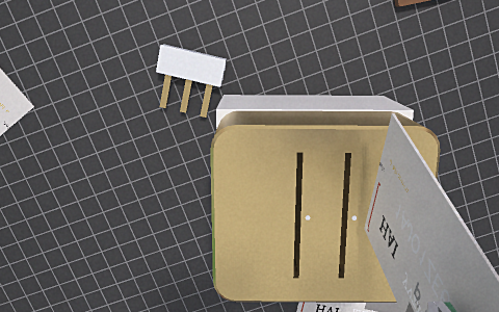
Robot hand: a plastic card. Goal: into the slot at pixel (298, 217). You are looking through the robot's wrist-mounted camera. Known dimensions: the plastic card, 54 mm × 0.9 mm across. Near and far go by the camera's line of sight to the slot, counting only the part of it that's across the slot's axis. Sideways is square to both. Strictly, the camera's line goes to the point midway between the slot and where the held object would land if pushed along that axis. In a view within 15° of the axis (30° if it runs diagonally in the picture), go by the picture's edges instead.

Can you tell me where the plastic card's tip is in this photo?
(377, 175)
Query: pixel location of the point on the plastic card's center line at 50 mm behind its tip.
(432, 280)
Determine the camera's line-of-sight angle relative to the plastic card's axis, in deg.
45°
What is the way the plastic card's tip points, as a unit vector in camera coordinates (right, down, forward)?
[-0.17, -0.67, 0.73]
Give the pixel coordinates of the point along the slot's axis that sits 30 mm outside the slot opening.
(304, 243)
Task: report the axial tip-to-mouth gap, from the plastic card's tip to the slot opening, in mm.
23 mm
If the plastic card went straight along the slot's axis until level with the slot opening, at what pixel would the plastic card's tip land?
(365, 162)
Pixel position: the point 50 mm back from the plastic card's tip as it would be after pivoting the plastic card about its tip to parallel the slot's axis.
(415, 219)
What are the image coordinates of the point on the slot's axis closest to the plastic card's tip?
(302, 236)
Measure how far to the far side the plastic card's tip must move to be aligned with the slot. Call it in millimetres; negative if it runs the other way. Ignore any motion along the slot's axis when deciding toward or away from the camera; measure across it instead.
9
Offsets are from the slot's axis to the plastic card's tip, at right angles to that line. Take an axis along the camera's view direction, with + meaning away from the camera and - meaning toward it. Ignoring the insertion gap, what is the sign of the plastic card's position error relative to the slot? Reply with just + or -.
-
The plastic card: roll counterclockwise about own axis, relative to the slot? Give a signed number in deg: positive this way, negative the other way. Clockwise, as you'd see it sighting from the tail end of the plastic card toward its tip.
0
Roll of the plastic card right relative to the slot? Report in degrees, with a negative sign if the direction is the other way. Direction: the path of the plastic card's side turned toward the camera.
0
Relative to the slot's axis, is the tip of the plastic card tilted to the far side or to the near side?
near side
